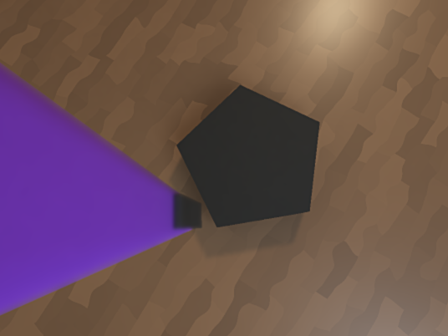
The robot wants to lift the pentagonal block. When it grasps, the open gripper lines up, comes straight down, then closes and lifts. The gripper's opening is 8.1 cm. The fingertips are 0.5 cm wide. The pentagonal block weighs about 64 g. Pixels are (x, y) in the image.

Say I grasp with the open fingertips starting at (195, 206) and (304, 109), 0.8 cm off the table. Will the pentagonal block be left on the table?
No.
